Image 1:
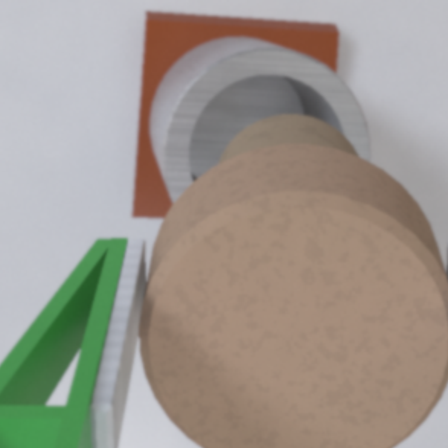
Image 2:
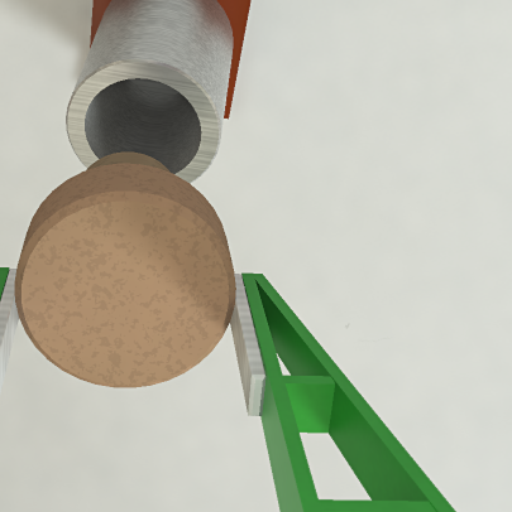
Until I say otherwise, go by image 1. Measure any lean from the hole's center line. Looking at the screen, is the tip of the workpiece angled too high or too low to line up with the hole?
Too high
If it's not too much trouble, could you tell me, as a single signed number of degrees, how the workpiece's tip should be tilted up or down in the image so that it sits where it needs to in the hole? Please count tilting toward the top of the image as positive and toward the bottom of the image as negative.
-15°
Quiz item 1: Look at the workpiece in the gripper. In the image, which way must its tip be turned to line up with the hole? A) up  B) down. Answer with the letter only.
B
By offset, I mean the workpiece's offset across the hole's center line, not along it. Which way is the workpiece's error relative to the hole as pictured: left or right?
Left
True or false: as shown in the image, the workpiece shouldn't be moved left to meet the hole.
True
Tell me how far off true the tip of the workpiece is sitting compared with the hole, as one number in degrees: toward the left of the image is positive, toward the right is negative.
-8°
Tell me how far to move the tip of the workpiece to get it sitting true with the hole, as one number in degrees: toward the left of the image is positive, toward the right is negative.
8°
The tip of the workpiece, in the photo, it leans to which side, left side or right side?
right
